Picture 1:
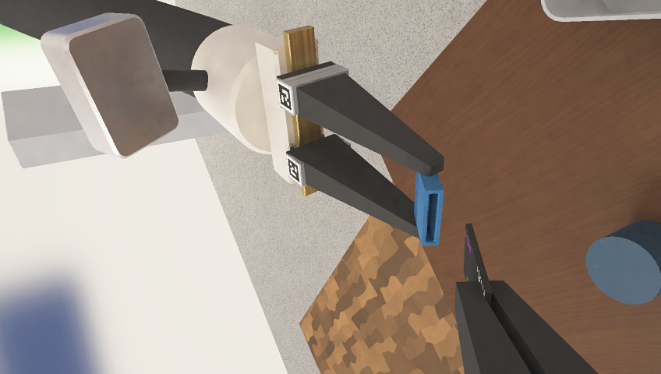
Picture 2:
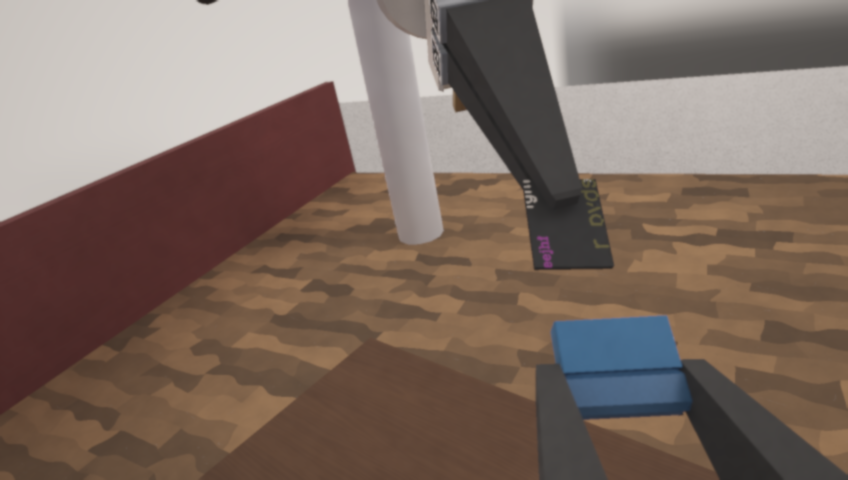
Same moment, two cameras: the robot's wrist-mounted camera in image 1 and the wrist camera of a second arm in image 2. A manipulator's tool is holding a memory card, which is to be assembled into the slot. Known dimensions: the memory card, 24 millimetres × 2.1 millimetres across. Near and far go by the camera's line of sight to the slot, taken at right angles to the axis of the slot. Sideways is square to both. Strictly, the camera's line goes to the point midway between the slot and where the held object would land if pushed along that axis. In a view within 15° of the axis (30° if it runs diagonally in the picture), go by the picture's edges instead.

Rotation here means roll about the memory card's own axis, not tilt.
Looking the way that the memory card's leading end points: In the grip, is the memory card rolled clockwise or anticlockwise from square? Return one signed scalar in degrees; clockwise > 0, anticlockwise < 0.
-4

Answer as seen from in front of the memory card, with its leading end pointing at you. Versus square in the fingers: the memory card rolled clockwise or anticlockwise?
Clockwise
